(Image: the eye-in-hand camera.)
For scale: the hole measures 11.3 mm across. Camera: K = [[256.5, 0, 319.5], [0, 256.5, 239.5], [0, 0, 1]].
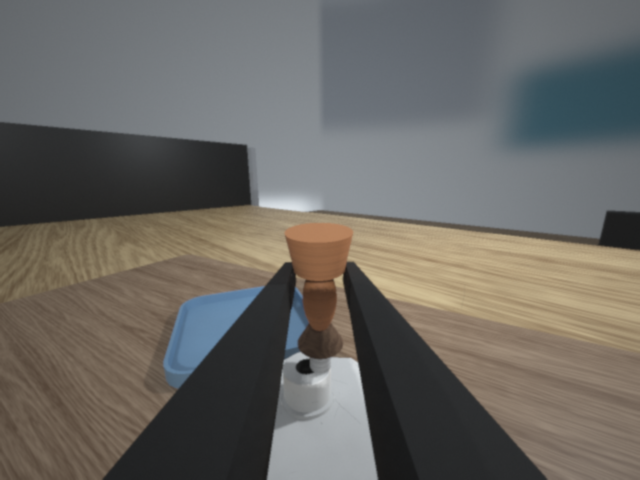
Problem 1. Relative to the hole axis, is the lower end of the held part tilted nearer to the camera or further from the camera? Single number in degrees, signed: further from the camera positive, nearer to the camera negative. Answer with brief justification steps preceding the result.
If it were straight, the held part would be seen about 51° from end-on
It's seen about 45° from end-on
Its top leans 51 - 45 = 6° nearer to the camera, so its lower end points further from the camera
Final answer: 6
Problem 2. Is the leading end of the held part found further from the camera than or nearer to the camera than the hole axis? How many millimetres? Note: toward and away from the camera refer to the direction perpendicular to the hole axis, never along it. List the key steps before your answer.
Lower end at x=320, y=365, hole at x=306, y=366
Gap along the axis ≈ 0.6 mm
Pushed straight in, it lands at x=320, y=366
Its miss has a component of 0.7 px nearer to the camera
Scale that way ≈ 1.38 px/mm
Offset = 0.7 / 1.38 = 0.5 mm
Final answer: Nearer, 0.5 mm
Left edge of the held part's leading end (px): x=310, y=365
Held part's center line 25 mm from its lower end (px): x=320, y=324
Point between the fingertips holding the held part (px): x=319, y=271
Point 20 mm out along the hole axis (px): x=305, y=331
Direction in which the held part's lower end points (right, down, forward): [0.01, 0.95, 0.32]
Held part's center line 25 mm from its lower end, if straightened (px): x=319, y=321
